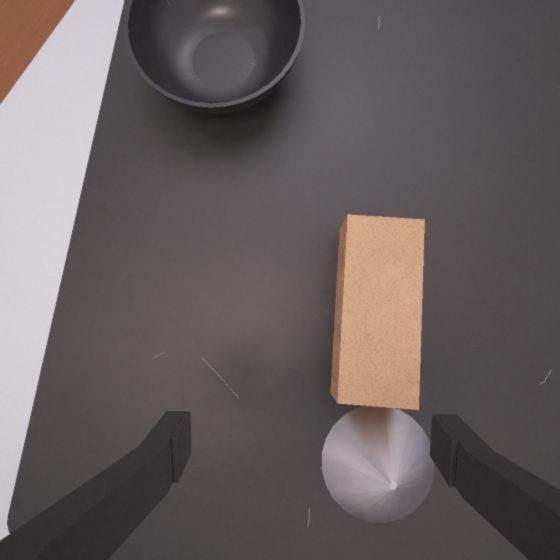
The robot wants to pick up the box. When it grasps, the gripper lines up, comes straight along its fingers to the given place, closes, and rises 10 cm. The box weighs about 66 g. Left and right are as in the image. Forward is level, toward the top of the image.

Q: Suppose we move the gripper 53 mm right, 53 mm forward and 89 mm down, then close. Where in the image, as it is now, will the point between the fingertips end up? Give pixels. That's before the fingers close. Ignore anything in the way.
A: [381, 314]

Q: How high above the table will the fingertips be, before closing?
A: 37 mm

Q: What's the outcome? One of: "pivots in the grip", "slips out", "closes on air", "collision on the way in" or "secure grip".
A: secure grip

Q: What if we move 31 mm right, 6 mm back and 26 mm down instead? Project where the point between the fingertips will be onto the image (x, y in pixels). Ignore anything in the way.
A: [369, 431]

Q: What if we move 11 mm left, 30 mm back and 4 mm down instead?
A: [285, 502]

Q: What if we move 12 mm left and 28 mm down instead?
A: [283, 418]

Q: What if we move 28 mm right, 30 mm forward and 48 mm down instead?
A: [354, 353]
